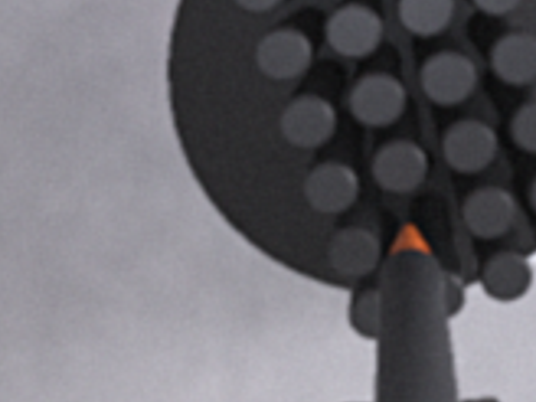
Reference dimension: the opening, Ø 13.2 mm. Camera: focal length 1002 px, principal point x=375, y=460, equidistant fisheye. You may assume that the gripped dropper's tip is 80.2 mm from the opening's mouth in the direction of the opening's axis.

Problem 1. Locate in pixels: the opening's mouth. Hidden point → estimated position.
x=413, y=161
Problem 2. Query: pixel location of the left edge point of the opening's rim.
x=392, y=161
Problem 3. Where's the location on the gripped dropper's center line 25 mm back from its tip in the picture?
x=410, y=262
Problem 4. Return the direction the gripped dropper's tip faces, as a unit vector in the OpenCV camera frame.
[0.02, -0.49, 0.87]
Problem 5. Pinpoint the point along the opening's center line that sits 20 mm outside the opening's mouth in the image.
x=414, y=176
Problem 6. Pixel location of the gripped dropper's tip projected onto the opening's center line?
x=419, y=234
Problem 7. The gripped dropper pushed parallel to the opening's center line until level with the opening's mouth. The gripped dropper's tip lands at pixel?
x=404, y=157
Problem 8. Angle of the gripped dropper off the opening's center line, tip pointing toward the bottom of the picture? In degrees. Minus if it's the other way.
0
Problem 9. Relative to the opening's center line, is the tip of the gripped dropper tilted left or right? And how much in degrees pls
0 degrees
